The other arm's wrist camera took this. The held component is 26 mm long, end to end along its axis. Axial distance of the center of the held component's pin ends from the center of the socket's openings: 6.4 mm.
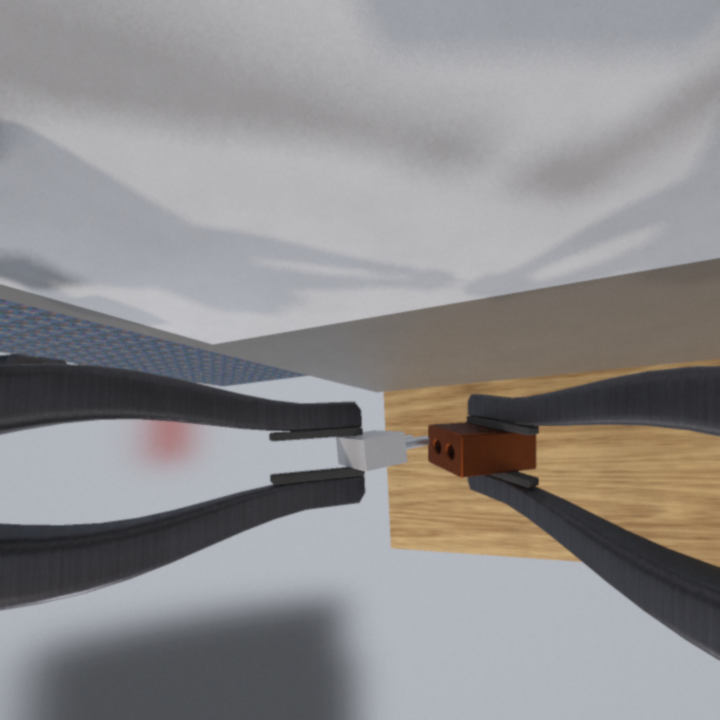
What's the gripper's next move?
Swing the held component's tail end 5° toward the top of the picture and 10° further from the camera, pivoting on its tip. Turn it 7° clockwise, as seen from its tail end. Move the held component 4 mm toward the bottom of the picture and 4 mm nearer to the camera. Then slide it straight in.
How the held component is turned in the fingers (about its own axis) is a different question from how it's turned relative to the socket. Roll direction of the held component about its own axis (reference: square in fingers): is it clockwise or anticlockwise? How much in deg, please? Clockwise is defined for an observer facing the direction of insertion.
Clockwise, 1°
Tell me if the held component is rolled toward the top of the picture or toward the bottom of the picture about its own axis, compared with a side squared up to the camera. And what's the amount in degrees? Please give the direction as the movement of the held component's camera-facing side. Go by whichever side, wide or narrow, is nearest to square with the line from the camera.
Down, 9°
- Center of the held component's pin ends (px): (418, 439)
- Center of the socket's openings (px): (443, 449)
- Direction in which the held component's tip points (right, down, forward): [0.85, -0.04, 0.52]
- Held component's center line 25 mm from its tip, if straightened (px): (346, 445)
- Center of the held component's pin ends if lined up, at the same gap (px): (425, 451)
